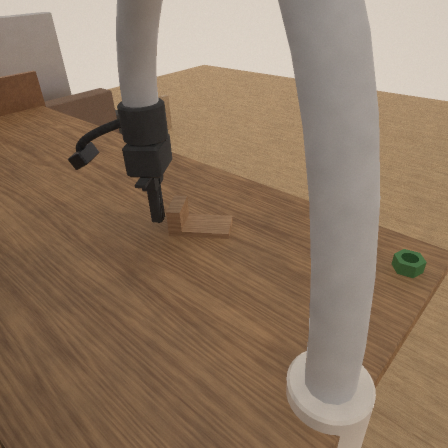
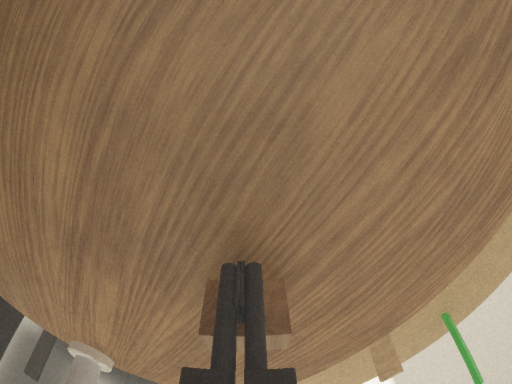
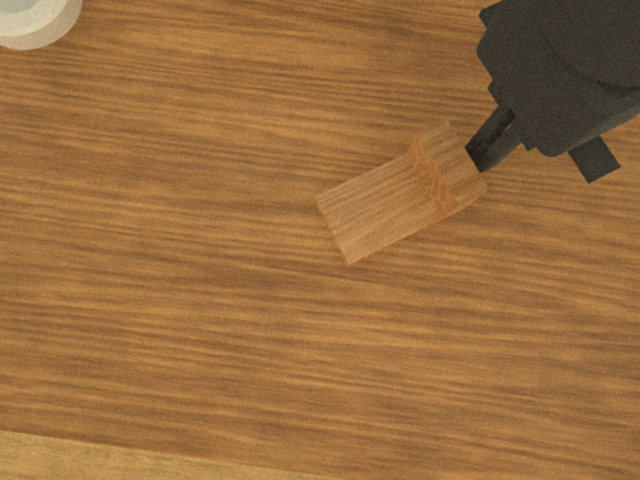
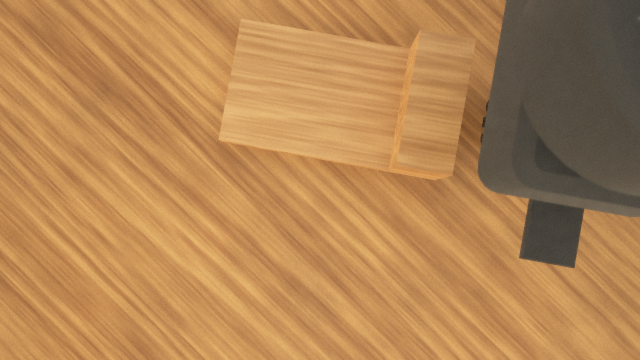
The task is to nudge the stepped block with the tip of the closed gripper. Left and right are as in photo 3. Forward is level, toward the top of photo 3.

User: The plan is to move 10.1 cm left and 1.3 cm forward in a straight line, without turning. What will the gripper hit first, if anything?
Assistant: The stepped block
